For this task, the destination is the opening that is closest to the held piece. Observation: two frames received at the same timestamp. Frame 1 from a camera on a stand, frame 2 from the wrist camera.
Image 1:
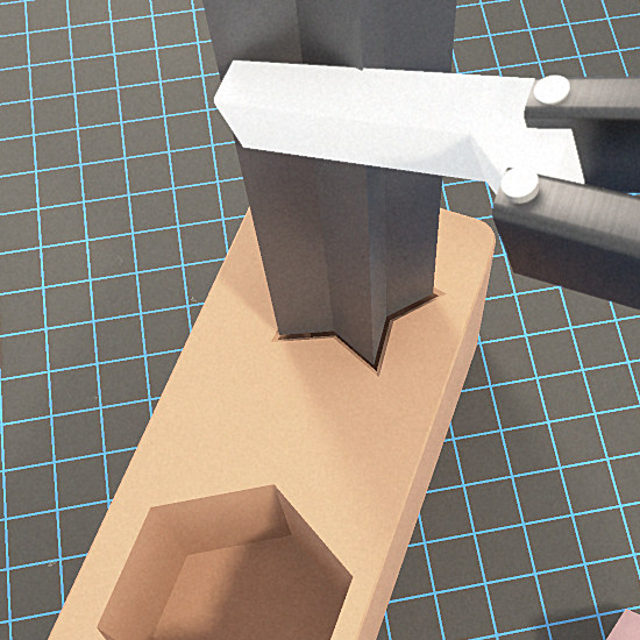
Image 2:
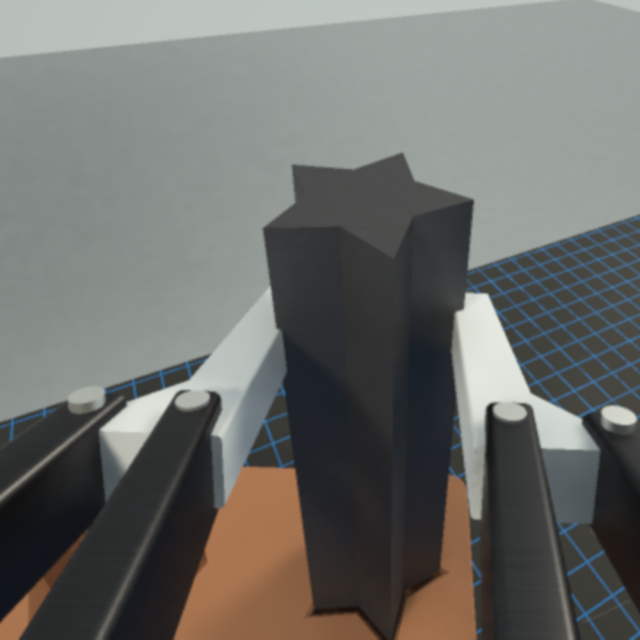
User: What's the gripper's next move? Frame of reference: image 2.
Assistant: It's lined up and straight, so guide it straight in.
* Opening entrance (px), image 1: (351, 292)
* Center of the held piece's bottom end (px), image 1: (349, 291)
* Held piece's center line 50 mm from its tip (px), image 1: (341, 181)
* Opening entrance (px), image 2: (373, 569)
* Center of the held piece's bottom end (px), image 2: (373, 567)
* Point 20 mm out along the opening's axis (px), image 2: (372, 533)
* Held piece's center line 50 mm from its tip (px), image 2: (371, 468)
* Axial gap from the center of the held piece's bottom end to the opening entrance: 0 mm
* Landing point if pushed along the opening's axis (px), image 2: (373, 567)
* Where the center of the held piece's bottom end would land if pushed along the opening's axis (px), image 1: (349, 291)
